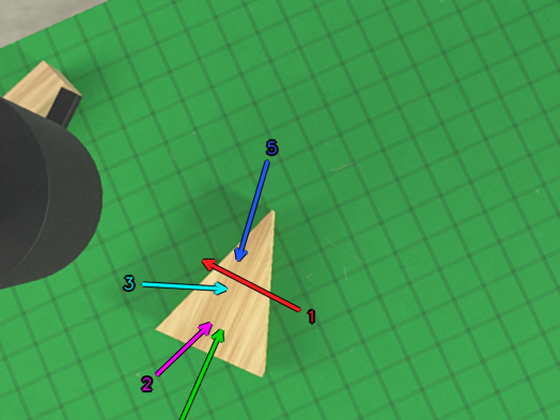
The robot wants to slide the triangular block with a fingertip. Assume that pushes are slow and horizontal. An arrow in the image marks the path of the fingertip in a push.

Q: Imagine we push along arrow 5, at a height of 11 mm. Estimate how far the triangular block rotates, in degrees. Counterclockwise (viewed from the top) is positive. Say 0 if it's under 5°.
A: -16
